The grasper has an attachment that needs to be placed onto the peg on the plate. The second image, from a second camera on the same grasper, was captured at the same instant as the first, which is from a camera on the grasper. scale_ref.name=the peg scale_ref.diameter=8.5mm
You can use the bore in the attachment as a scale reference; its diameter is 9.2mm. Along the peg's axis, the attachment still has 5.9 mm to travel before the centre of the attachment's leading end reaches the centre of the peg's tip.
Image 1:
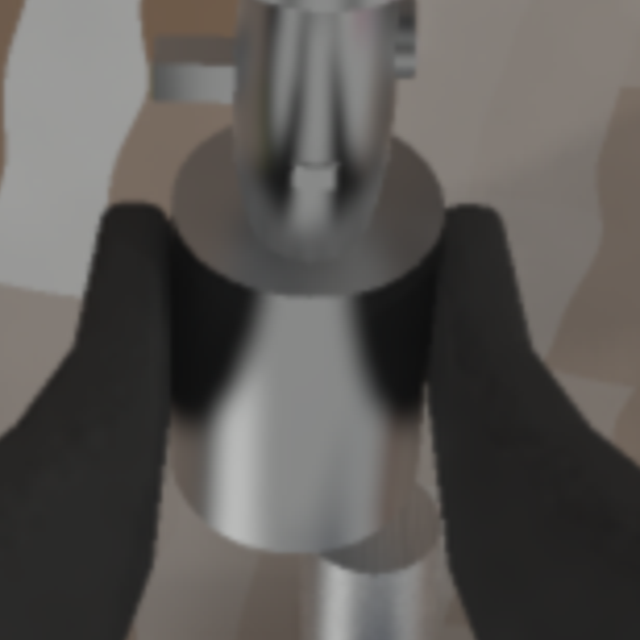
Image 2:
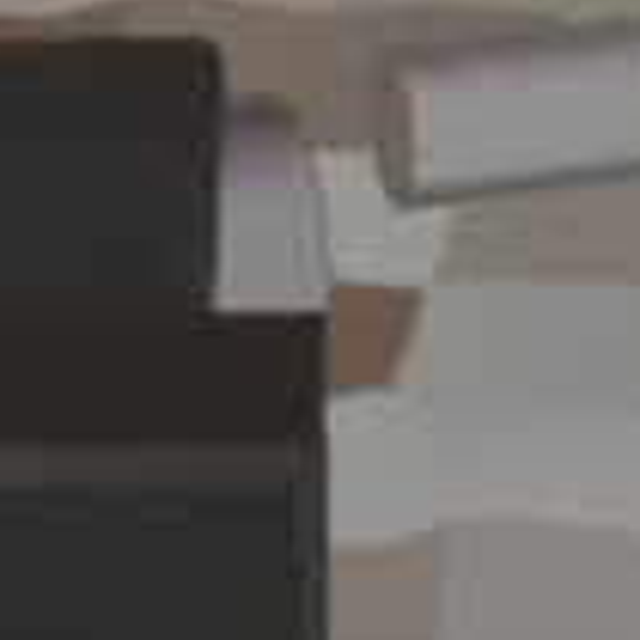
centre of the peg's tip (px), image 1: (371, 520)
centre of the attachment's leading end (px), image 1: (294, 455)
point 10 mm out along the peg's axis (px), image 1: (376, 401)
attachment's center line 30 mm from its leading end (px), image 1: (315, 65)
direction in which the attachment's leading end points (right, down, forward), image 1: [-0.04, 0.82, 0.57]
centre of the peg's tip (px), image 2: (390, 129)
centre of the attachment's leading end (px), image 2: (284, 233)
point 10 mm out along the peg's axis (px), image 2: (206, 154)
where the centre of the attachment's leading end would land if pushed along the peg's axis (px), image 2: (392, 217)
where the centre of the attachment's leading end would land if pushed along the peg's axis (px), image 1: (293, 524)
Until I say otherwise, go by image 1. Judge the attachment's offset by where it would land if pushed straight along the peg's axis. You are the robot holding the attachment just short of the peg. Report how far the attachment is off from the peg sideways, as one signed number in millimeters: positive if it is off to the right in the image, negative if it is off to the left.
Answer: -5 mm
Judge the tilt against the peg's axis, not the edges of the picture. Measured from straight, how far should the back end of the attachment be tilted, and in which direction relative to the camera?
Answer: 3°, away from the camera
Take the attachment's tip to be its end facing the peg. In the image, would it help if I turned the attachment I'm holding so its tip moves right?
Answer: Yes
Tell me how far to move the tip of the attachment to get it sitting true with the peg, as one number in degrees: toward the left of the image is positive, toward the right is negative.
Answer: -2°
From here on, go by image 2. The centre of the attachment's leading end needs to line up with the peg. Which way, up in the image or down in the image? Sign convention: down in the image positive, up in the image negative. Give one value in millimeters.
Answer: -5
